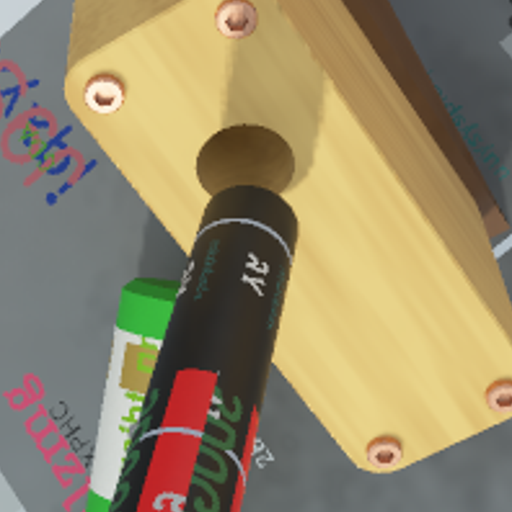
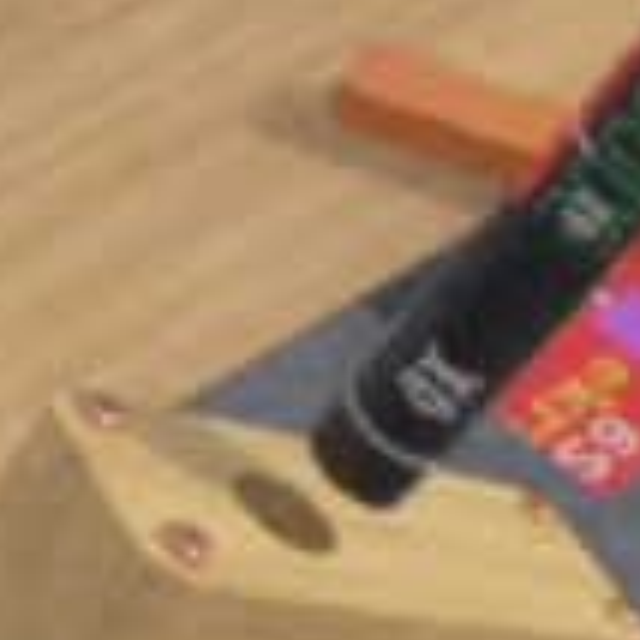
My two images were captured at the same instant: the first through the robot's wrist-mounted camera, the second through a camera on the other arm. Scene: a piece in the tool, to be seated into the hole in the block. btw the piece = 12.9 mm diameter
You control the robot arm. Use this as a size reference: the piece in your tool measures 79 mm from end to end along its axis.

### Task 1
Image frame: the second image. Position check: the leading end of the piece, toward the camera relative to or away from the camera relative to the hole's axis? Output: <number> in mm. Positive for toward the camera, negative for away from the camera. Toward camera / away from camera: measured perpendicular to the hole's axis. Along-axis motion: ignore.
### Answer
-1.3
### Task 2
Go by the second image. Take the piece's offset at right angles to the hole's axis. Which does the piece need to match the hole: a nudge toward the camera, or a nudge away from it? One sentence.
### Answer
It needs a nudge toward the camera.
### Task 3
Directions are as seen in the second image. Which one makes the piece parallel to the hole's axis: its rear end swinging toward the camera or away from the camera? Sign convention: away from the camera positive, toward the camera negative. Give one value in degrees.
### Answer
11
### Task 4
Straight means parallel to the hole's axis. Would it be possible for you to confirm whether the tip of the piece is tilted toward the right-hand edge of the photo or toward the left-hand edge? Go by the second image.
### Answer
It is tilted toward the left-hand edge.
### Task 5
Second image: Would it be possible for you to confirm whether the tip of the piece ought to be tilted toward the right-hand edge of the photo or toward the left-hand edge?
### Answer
It ought to be tilted toward the right-hand edge.
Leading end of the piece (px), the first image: (250, 225)
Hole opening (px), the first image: (245, 166)
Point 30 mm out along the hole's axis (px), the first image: (258, 302)
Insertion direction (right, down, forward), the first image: [-0.01, -0.48, 0.88]
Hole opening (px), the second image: (286, 513)
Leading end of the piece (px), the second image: (357, 464)
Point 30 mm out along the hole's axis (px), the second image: (440, 299)
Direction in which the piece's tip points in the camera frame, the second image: [-0.58, 0.59, 0.56]
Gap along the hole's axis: 9.2 mm
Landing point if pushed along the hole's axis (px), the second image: (312, 526)
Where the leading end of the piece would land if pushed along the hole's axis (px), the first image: (246, 187)
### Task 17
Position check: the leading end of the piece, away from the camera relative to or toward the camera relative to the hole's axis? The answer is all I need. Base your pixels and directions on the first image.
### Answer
Away
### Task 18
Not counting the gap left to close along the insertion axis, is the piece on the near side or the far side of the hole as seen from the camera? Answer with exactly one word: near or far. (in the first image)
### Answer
far
